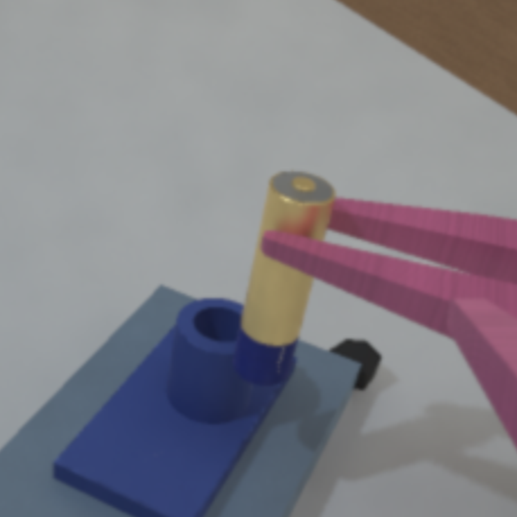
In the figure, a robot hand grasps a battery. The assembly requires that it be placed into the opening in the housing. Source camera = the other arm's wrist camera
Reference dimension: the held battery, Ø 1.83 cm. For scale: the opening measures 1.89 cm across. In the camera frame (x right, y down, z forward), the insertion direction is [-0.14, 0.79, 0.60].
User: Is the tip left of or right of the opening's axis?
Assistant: right
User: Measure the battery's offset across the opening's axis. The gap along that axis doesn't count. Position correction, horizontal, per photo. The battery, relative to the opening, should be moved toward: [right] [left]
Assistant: Left
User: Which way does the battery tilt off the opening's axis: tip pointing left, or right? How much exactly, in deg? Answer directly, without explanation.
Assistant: 0°
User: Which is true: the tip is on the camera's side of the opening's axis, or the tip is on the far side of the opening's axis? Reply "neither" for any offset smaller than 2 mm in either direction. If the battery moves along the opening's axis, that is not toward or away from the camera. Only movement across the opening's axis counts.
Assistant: camera's side
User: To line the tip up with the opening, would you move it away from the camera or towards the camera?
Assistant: away
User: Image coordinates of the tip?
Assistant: (261, 367)
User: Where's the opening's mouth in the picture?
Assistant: (221, 324)
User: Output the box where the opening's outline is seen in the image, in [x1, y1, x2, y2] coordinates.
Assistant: [193, 306, 249, 342]
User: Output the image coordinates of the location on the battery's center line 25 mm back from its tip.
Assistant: (275, 304)
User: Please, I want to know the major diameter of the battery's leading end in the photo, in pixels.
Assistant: 58
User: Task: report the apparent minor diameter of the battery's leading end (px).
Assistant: 37
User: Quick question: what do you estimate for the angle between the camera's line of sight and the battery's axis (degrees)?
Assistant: 50
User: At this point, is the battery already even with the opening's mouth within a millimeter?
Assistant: yes
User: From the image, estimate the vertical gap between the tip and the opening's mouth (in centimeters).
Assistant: 0.0
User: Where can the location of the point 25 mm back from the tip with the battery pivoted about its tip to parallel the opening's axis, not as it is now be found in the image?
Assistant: (275, 304)
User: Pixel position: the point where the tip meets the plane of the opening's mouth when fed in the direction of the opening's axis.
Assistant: (260, 368)
